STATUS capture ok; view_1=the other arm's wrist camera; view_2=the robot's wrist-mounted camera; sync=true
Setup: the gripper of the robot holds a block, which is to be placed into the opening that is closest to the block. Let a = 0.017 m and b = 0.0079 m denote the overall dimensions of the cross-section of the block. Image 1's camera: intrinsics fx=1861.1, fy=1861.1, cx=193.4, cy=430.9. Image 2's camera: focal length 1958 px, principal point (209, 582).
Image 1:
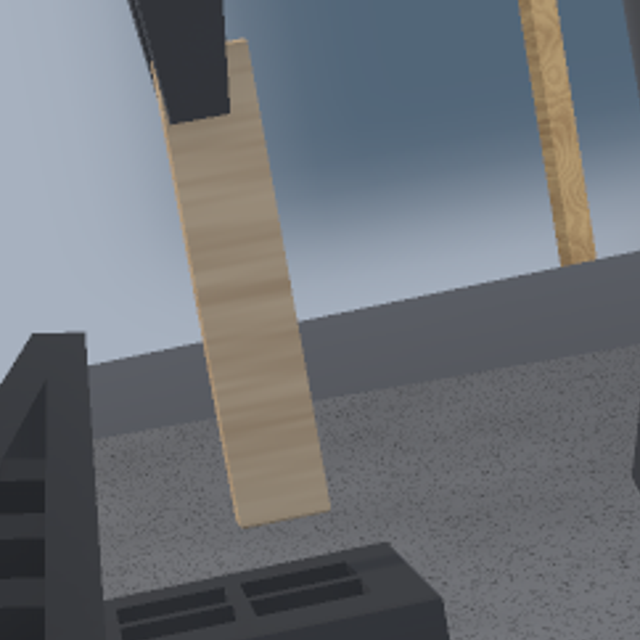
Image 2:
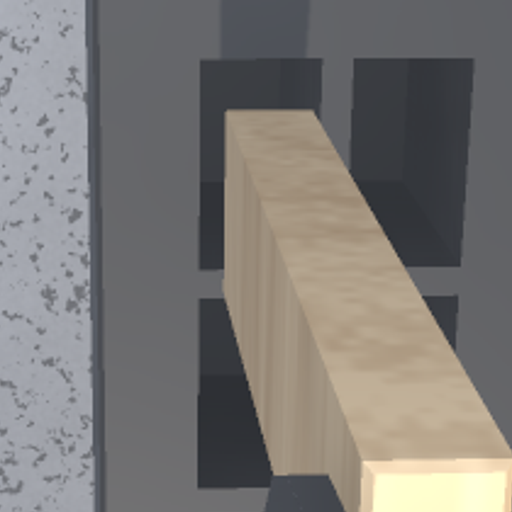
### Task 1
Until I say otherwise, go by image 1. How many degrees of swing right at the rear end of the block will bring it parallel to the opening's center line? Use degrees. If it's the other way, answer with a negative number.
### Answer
0
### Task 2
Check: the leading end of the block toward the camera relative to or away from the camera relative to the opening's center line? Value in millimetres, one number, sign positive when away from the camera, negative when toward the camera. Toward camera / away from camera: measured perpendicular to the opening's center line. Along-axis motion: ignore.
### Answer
0.5
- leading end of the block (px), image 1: (283, 517)
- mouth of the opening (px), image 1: (297, 579)
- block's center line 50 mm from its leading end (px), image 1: (235, 251)
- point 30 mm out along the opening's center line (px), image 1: (268, 422)
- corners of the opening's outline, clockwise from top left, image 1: (239, 583), (346, 561), (357, 574), (246, 597)
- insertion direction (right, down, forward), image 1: [0.19, 0.97, 0.15]
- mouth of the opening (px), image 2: (259, 166)
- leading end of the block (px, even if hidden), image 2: (266, 201)
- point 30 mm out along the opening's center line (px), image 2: (294, 250)
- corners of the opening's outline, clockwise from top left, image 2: (200, 59), (322, 58), (315, 268), (198, 270)
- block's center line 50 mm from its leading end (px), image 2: (338, 380)
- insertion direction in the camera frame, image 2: [-0.08, -0.43, 0.90]
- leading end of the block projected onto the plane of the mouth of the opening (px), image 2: (254, 170)
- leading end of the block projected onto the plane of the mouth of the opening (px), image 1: (295, 579)
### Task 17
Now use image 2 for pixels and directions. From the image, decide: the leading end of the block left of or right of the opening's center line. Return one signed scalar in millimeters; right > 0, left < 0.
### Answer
-0.5
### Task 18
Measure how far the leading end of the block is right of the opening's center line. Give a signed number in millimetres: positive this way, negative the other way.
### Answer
-0.5
